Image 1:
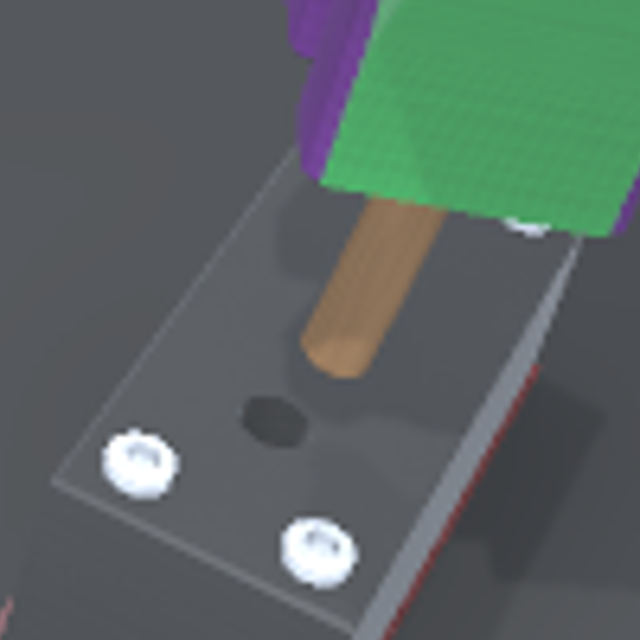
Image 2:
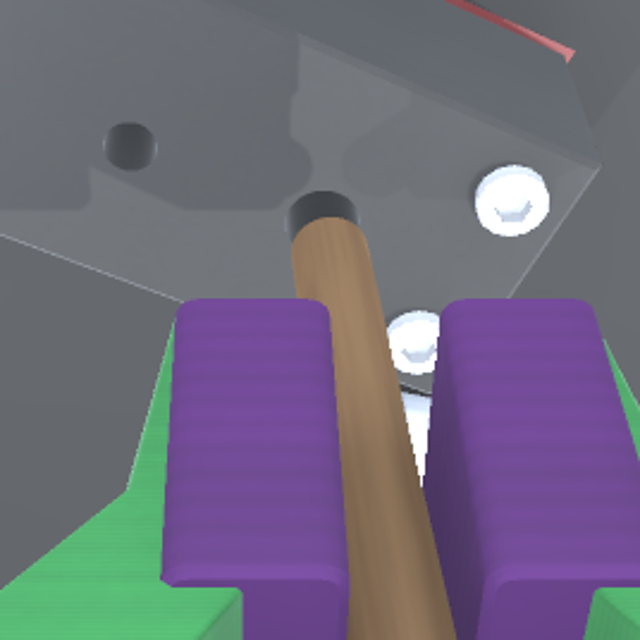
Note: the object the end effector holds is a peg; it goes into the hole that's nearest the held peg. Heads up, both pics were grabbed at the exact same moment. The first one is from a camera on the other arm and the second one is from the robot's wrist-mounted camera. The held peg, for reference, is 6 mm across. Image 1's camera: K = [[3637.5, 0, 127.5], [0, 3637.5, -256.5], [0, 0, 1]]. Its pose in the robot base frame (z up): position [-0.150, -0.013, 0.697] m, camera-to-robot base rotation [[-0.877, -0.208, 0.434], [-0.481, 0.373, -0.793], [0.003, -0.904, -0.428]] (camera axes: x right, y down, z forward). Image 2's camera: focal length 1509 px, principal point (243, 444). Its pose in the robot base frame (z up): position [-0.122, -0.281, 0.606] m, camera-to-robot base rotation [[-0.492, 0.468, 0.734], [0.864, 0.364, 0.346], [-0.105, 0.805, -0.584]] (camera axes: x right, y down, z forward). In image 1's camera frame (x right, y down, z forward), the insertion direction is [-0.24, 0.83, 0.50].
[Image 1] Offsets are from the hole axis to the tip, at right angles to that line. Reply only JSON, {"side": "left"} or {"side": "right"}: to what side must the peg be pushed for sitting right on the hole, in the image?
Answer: {"side": "left"}
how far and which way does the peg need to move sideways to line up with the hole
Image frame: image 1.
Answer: 3 mm left
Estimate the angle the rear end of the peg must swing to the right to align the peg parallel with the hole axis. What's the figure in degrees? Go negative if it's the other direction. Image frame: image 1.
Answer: -5
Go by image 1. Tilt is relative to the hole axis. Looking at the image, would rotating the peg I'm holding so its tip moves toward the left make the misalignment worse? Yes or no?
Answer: Yes
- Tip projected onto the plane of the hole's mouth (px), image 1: (308, 428)
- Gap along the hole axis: 8 mm
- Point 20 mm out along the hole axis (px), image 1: (338, 239)
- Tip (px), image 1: (334, 353)
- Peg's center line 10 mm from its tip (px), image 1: (377, 266)
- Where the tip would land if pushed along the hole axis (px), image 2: (324, 193)
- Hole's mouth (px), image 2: (322, 223)
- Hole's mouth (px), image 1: (274, 421)
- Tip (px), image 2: (329, 249)
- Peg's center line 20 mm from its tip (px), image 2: (355, 391)
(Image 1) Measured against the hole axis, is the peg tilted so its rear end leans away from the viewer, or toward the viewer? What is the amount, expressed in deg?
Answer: 1° toward
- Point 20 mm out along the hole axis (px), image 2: (333, 369)
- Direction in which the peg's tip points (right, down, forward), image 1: [-0.32, 0.79, 0.53]
